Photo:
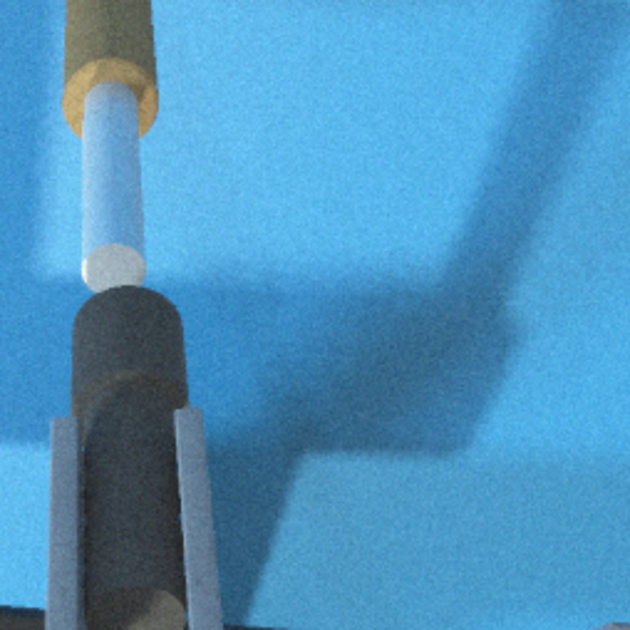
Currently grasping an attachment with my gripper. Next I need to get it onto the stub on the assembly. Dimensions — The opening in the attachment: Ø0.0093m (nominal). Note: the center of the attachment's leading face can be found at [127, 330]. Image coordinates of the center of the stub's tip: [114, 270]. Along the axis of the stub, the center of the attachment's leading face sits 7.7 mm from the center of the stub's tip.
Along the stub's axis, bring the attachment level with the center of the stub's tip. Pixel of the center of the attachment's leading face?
[126, 298]

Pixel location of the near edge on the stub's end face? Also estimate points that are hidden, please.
[113, 243]

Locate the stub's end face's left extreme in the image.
[82, 271]

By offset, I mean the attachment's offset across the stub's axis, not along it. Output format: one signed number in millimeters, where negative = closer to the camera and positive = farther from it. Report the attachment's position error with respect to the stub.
5

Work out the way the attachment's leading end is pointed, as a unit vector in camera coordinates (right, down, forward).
[0.01, -0.68, 0.73]

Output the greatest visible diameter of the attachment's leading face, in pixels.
110 px

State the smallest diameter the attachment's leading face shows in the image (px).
90 px

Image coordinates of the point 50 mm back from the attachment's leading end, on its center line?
[135, 598]

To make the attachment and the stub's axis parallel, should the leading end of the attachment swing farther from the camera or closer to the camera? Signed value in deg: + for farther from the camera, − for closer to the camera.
-2

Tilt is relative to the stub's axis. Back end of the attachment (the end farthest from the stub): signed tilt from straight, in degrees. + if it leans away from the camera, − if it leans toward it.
-2°
